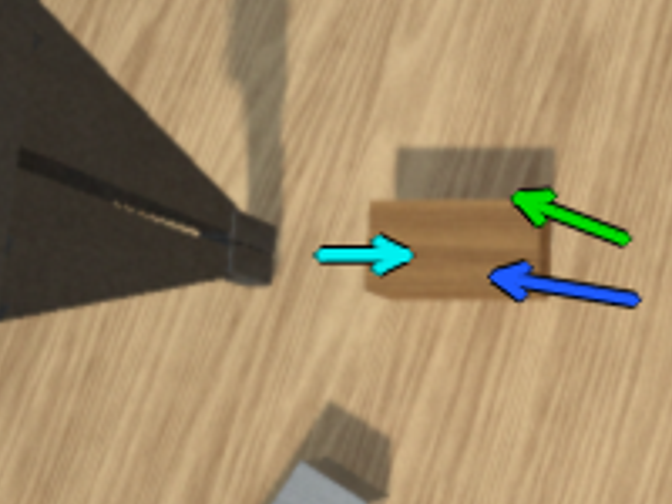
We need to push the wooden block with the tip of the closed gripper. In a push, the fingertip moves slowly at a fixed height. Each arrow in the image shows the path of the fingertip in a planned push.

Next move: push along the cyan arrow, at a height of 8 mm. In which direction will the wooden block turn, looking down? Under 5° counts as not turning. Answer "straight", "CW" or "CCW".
straight
